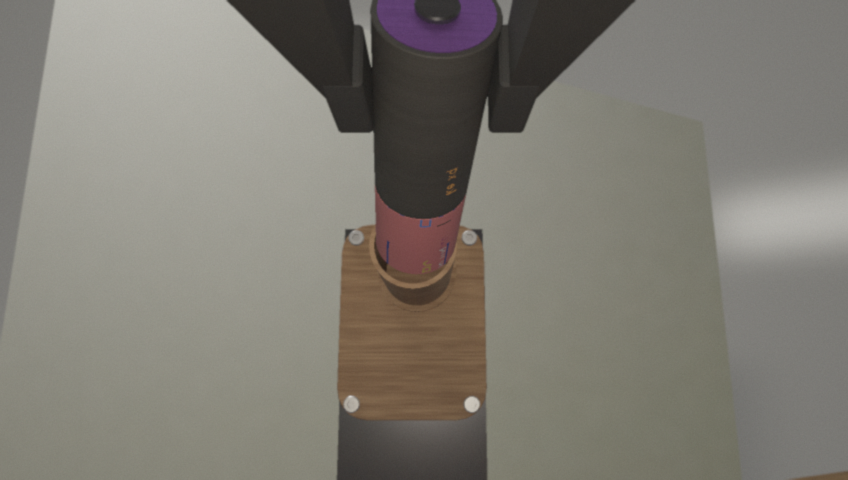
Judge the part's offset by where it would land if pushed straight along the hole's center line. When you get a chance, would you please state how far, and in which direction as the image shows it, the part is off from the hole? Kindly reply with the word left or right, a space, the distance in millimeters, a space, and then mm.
right 1.1 mm
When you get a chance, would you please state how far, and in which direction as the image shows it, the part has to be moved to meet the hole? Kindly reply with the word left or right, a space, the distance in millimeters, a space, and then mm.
left 1.1 mm
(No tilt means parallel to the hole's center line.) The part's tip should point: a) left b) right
b
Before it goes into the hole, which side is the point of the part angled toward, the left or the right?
It's angled toward the left.
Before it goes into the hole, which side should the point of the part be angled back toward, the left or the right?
It should be angled back toward the right.
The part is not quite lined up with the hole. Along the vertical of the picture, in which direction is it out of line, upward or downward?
Downward
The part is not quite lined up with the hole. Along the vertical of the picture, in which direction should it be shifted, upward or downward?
Upward
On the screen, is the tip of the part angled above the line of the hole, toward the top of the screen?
No
